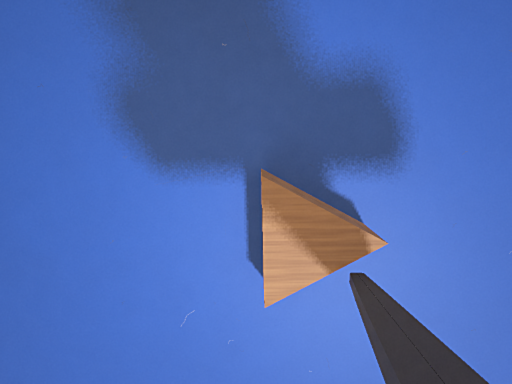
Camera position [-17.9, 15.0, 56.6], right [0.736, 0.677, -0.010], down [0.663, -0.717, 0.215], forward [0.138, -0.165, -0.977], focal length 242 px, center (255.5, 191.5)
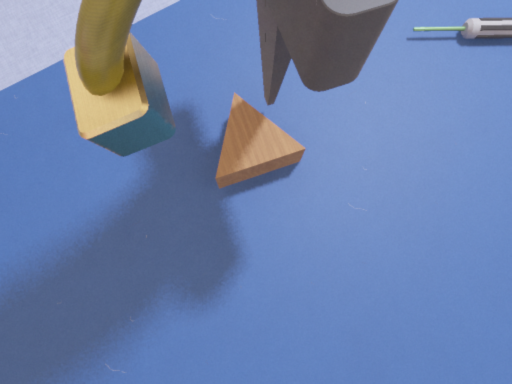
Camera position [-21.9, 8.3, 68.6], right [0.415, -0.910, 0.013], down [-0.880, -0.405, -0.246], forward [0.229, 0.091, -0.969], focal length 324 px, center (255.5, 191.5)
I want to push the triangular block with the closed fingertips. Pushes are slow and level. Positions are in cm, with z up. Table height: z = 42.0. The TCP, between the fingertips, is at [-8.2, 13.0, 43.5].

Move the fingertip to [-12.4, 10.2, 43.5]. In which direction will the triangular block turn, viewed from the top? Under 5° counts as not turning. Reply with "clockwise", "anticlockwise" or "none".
clockwise

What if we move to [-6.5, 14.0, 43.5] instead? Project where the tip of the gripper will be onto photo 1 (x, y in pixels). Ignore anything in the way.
[386, 282]

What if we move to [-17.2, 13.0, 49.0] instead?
[233, 199]
